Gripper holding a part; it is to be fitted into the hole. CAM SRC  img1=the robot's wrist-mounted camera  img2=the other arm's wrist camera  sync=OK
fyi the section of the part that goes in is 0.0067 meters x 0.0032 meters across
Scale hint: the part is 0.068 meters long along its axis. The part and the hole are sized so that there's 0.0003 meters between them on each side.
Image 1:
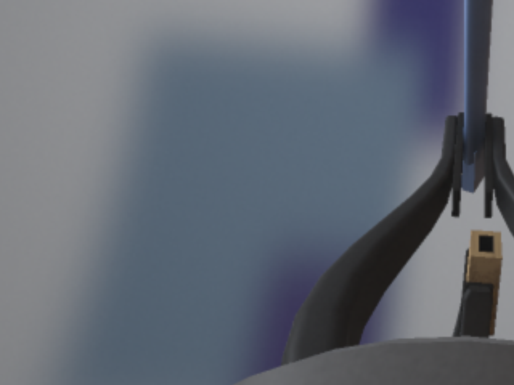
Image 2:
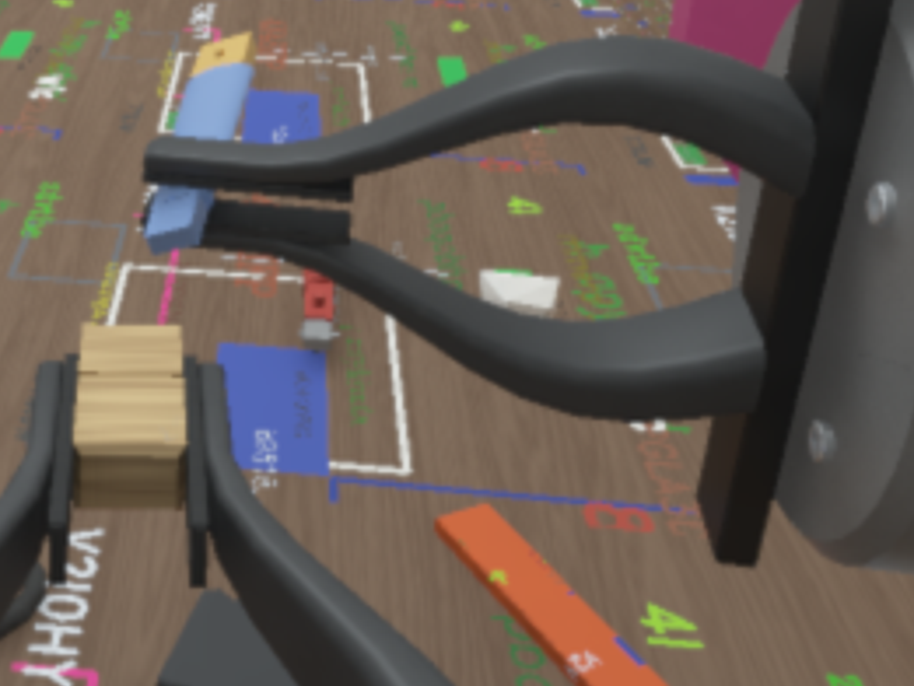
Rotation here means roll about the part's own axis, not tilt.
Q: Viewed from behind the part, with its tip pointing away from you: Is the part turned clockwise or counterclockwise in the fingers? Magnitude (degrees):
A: Clockwise, 21.9°
